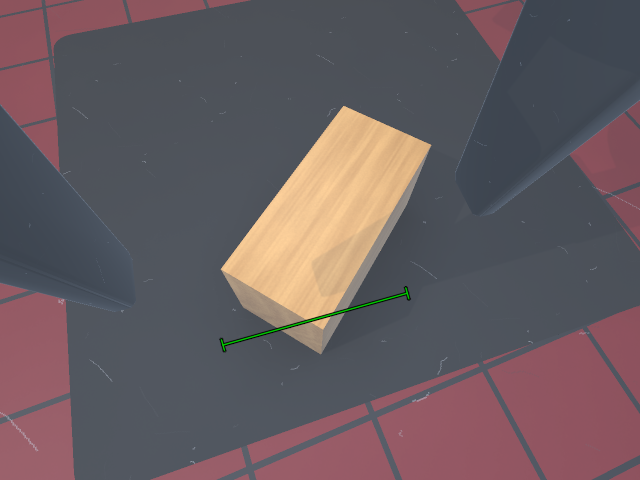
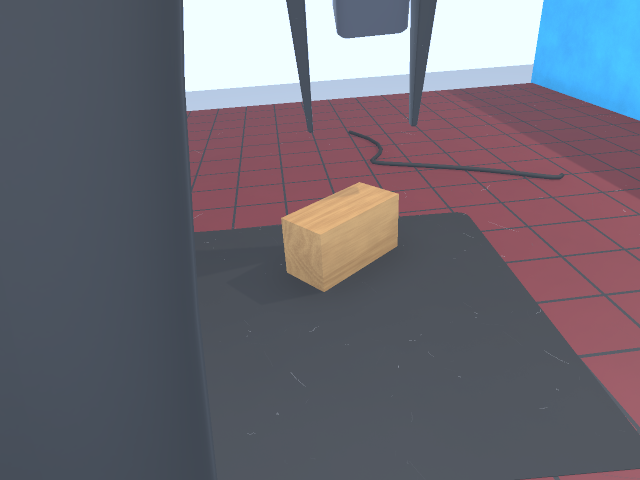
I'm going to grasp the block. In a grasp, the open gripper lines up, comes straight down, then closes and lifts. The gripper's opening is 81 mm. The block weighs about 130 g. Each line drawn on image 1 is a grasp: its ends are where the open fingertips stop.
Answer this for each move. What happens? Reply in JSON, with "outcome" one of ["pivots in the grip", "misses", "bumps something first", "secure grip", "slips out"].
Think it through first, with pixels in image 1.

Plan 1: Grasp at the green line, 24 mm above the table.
Open fingertips: (222, 345) and (407, 293)
Way in: clear.
The fingers overlap it by 27 mm from their tips.
They meet a corner or a slope.
That's too steep for friction to hold.
Answer: {"outcome": "slips out"}
